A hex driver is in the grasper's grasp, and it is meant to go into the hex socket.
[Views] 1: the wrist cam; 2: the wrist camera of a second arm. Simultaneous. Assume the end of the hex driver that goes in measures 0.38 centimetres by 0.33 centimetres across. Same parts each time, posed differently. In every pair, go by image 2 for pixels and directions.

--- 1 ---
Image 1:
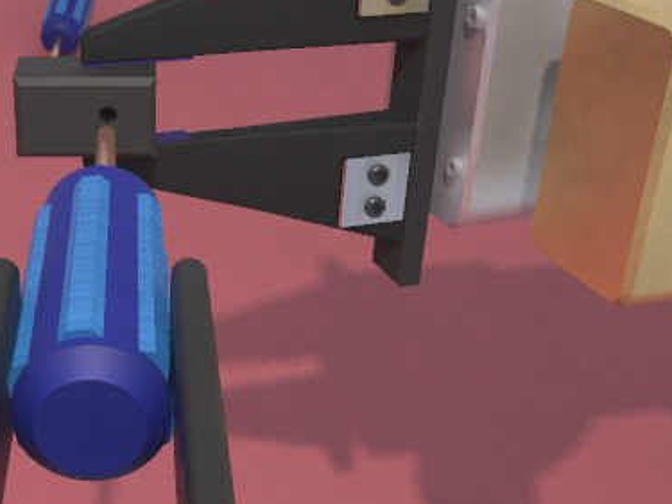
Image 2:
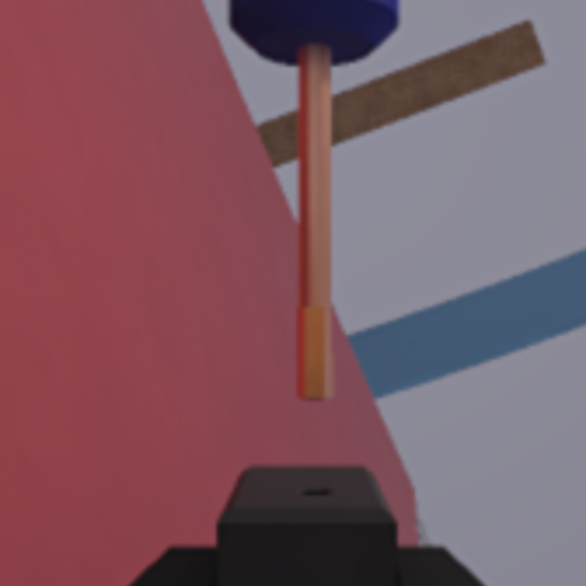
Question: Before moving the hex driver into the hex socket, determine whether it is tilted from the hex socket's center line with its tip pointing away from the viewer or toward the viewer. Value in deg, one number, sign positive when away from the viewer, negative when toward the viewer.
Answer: 0
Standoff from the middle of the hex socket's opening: 10.4 mm

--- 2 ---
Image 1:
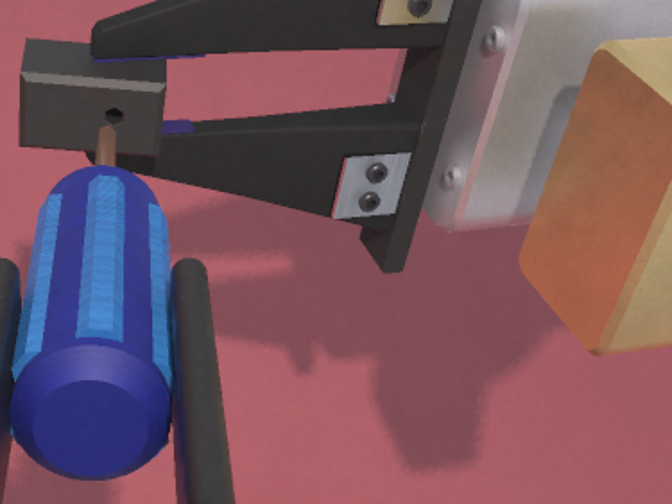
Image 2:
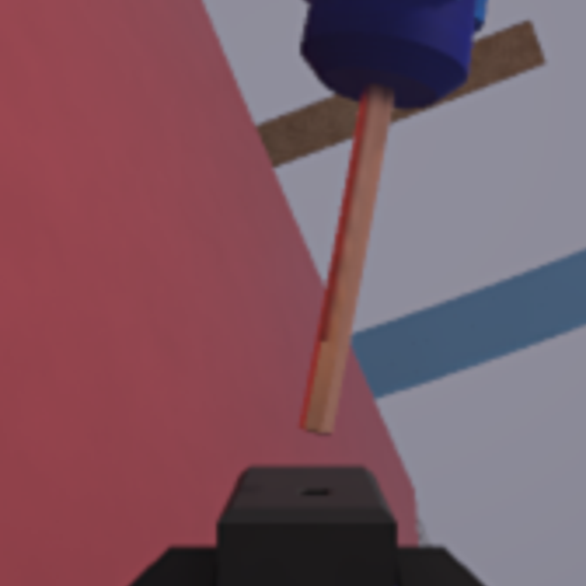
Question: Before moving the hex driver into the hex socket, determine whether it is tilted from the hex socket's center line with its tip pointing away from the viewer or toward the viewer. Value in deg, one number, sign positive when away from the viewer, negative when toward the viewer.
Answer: 0
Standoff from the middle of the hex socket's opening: 6.6 mm
